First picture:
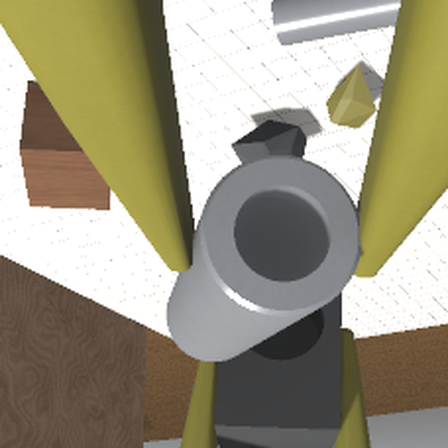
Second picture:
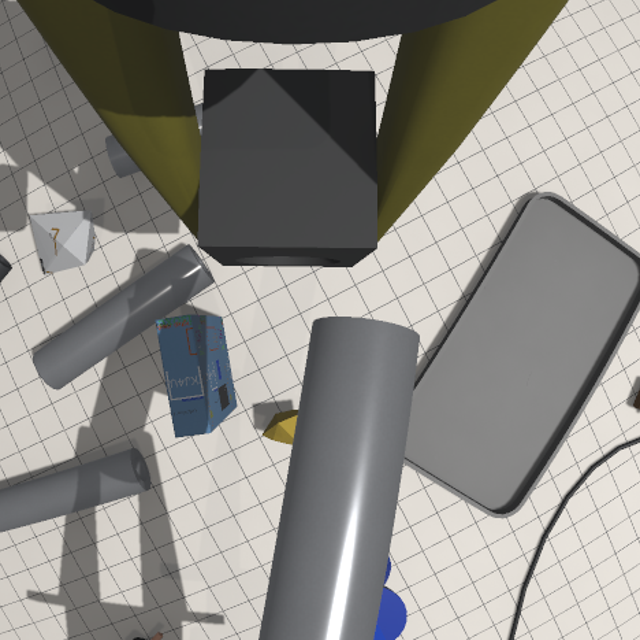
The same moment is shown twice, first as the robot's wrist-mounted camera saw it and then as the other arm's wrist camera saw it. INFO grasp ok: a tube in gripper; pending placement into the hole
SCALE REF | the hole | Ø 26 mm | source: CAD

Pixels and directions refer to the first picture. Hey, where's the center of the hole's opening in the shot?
(280, 317)
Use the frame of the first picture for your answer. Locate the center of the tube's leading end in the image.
(212, 315)
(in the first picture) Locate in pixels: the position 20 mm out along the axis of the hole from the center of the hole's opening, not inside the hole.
(282, 293)
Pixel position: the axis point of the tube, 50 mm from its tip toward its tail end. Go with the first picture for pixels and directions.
(234, 289)
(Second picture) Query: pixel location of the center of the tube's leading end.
(366, 330)
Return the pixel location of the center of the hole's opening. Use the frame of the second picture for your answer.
(287, 261)
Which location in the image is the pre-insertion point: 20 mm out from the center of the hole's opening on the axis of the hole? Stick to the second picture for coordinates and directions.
(286, 342)
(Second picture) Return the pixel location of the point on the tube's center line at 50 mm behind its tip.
(333, 541)
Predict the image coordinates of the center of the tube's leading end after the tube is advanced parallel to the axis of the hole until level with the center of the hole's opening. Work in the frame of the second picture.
(366, 260)
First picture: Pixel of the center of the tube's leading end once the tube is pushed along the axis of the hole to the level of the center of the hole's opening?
(215, 334)
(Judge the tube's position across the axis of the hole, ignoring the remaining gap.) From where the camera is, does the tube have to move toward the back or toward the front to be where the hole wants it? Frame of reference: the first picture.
back
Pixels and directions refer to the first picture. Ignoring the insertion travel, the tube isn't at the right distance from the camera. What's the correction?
Move it farther from the camera.
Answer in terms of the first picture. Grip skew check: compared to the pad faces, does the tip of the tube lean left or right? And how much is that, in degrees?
left, 9 degrees
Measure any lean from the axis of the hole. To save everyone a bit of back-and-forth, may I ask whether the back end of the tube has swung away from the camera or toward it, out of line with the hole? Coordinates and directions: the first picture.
Toward
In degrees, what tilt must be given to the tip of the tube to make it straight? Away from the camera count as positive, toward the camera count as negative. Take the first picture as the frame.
-13°
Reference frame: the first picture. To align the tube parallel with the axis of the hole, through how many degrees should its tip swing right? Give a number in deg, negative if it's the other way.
8
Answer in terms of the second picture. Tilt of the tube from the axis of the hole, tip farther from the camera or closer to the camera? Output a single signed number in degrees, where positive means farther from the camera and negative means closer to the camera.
13
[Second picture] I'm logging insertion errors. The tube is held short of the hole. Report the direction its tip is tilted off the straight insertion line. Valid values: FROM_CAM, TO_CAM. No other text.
FROM_CAM
